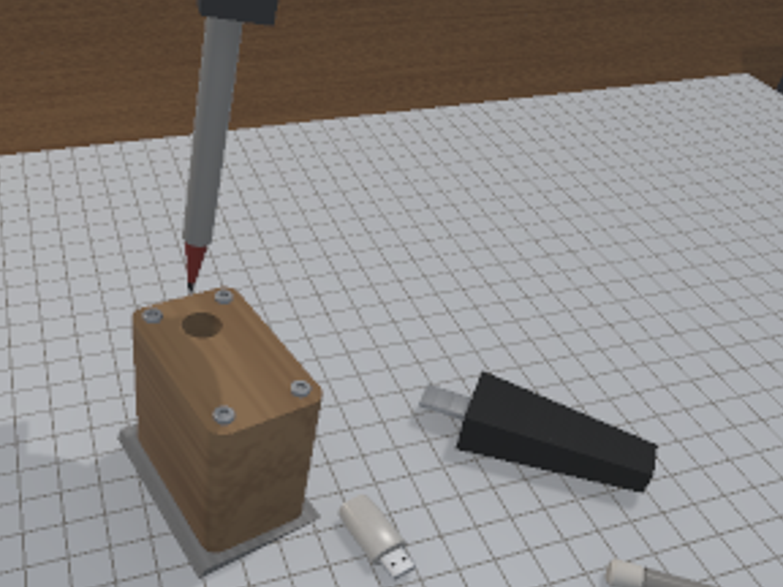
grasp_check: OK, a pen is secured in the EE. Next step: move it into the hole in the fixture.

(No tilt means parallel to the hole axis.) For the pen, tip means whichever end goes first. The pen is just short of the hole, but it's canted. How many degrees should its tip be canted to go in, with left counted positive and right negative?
-5°
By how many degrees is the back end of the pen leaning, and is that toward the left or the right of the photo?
5°, toward the right.
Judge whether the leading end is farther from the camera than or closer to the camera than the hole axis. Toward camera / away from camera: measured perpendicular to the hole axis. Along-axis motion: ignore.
Farther
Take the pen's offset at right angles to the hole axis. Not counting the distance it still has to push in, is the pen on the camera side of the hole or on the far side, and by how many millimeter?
On the far side, 4.8 mm.
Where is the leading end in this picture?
[190, 294]
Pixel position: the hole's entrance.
[202, 325]
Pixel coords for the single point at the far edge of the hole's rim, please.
[202, 312]
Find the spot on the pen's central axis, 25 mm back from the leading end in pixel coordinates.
[200, 215]
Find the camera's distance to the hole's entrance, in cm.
21.4 cm
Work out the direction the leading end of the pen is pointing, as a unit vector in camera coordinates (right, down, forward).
[-0.20, 0.73, 0.65]
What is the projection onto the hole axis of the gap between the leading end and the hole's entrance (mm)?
6.9
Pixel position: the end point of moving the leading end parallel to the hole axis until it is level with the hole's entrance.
[189, 313]
